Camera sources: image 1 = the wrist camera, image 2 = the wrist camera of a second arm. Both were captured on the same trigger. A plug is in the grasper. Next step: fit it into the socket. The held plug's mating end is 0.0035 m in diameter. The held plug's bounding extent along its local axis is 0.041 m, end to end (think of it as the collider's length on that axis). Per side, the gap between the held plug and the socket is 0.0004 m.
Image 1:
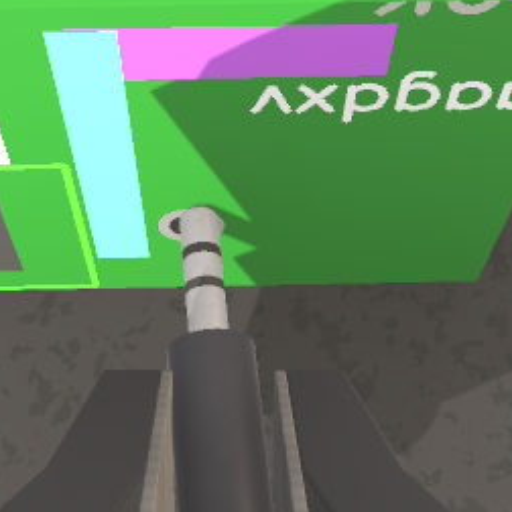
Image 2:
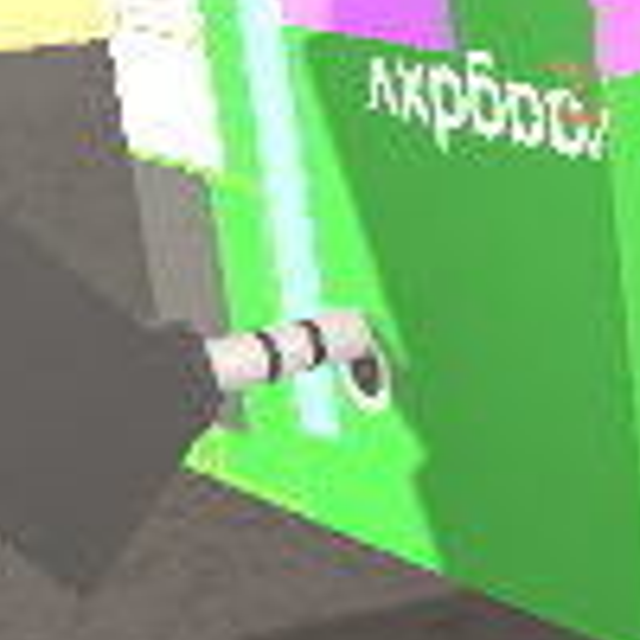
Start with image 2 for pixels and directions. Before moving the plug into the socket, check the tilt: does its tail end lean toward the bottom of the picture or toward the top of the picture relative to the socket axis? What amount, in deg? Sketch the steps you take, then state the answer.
Tip at (360, 330)
10 mm back along its center line: (236, 363)
If it were straight, that would be at (231, 370)
The difference has a component of 5.3 px toward the top of the picture
At about 15.61 px/mm, that's 5.3 / 15.61 = 0.3 mm
Its tail end leans asin(0.3 / 10) = 2° that way, so its tip points toward the bottom of the picture
Answer: up, 2 degrees
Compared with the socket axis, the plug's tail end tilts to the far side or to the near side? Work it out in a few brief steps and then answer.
Tip at (360, 330)
10 mm back along its center line: (236, 363)
If it were straight, that would be at (231, 370)
The difference has a component of 6.0 px to the near side
At about 6.99 px/mm, that's 6.0 / 6.99 = 0.9 mm
Its tail end leans asin(0.9 / 10) = 5° that way, so its tip points to the far side
Answer: near side
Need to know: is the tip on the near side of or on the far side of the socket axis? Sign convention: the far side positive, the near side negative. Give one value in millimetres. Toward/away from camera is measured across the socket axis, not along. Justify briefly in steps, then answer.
Image 2: tip at (360, 330), socket at (363, 367)
Image 1: tip at (197, 213), socket at (191, 225)
Let g be the gap along the axis, d the offset away from image 2's camera, and s the offset downward in image 2
s ≈ -2.4 mm
In image 2 it looks -0.6 mm out along the axis: 0.87 g + 0.49 d = -0.6
In image 1 it looks 0.6 mm across the axis (right is positive): -0.93 d + 0.36 s = 0.6
Solving: g = 0.2 mm, d = -1.6 mm
Answer: -1.6
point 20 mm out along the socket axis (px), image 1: (192, 426)
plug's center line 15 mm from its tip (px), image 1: (211, 359)
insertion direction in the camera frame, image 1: [-0.02, -0.90, 0.43]
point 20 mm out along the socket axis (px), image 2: (101, 451)
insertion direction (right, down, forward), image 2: [0.79, -0.31, 0.52]
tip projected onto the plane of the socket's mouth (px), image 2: (363, 329)
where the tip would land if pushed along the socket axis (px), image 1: (197, 210)
